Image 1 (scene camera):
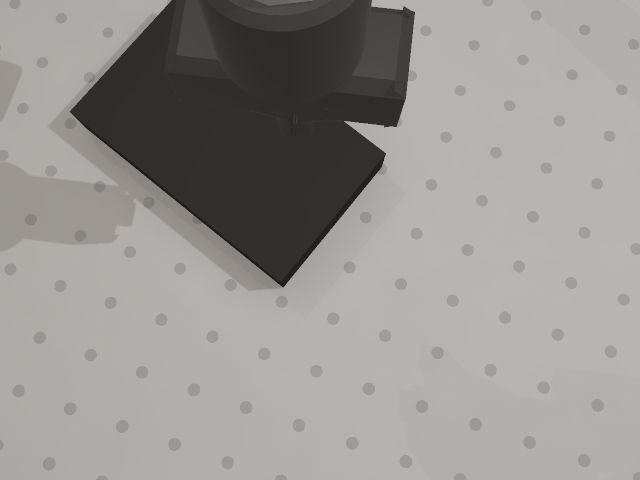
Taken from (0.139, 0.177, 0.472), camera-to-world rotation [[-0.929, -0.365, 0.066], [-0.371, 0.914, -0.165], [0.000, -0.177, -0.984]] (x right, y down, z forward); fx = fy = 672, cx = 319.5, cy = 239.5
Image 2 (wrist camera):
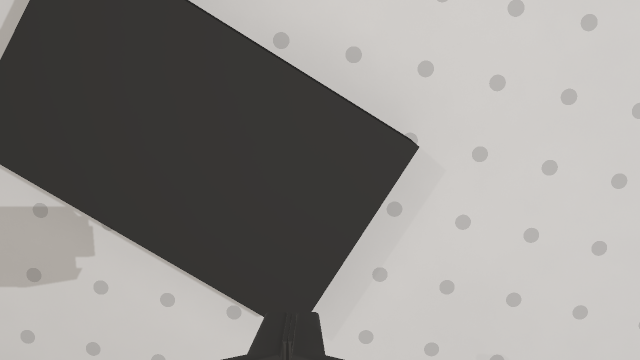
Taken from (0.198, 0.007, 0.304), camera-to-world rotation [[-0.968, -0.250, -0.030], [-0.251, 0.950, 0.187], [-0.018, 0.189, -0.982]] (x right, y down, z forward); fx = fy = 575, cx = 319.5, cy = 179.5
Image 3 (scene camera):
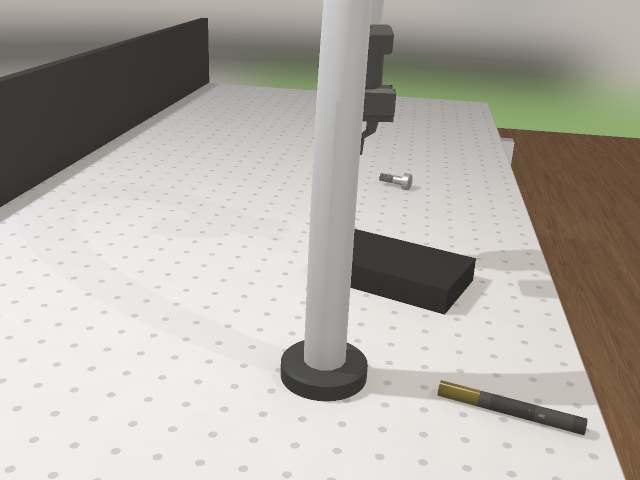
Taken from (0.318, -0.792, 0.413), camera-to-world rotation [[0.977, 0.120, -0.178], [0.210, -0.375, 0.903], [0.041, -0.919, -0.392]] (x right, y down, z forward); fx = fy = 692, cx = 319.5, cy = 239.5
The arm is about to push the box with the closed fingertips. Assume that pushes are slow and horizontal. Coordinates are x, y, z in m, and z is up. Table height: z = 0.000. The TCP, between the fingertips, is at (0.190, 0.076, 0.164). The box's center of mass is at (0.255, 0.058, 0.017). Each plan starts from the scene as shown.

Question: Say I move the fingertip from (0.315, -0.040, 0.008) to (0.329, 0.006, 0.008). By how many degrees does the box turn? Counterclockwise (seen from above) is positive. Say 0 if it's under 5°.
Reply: 15

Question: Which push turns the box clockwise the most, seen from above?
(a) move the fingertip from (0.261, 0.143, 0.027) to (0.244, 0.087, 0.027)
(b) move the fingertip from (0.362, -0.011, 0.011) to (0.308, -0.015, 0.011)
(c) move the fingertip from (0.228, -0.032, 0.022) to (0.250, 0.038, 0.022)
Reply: (b)

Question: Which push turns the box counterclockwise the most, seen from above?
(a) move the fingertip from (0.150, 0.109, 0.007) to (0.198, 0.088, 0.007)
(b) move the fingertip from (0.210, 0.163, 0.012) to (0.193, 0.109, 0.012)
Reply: (b)

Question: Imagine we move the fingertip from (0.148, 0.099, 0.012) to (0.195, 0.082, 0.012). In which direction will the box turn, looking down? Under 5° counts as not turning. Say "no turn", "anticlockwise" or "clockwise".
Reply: no turn

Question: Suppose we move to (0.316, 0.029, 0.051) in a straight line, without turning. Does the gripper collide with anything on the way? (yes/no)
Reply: no

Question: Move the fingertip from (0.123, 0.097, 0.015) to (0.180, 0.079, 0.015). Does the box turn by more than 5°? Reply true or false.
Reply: false
